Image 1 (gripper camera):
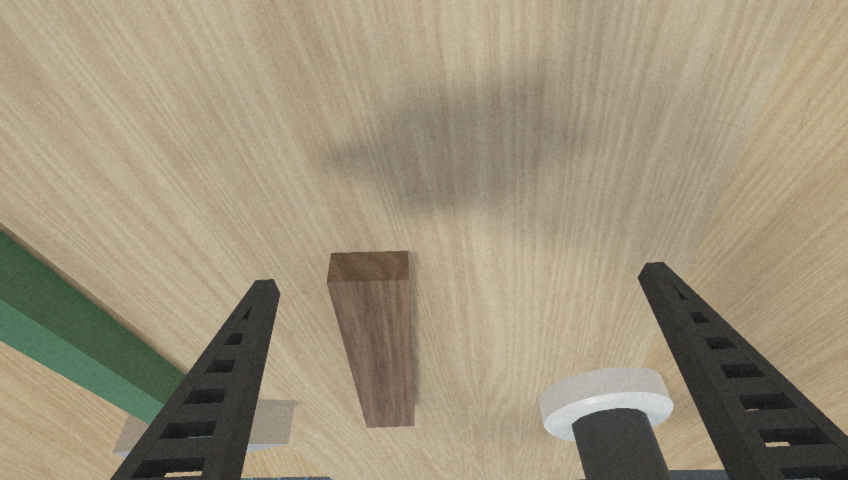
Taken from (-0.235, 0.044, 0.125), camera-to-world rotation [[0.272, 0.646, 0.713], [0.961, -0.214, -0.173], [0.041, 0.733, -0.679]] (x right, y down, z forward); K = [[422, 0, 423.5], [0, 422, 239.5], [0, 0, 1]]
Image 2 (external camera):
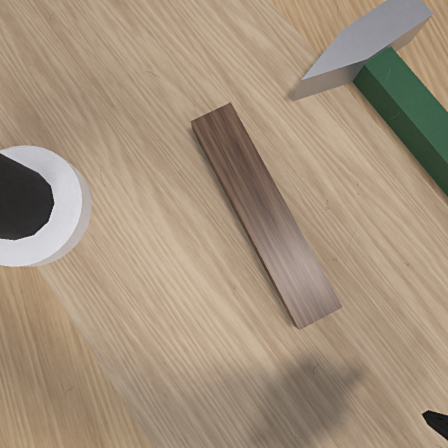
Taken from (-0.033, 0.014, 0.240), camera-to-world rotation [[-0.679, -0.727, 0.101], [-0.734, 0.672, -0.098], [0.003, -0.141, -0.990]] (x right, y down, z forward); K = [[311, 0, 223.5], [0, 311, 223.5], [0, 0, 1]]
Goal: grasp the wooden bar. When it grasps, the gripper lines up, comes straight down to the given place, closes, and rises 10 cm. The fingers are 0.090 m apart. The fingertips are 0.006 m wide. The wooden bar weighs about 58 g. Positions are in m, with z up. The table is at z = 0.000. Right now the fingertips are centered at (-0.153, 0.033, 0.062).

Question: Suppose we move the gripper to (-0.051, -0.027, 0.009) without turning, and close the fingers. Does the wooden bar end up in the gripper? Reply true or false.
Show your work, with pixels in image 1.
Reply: Open fingertips: (293, 337) and (464, 329)
Their height above the table: 0.009 m
Way in: clear.
The fingers overlap it by 0.007 m from their tips.
Width at the pads: 0.034 m
Once gripped, the pads press on it head-on.
Weight: about 58 g
Center of mass: (382, 359), 0.031 m horizontally from the middle of where it's gripped
The pads can hold that.
Answer: true

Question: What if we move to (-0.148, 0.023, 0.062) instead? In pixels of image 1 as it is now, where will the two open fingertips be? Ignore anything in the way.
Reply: (253, 304) and (601, 288)

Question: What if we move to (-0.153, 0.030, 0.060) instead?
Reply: (269, 284) and (629, 269)

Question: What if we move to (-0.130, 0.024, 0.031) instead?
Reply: (306, 256) and (572, 245)

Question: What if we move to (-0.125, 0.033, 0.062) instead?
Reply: (327, 341) and (632, 327)
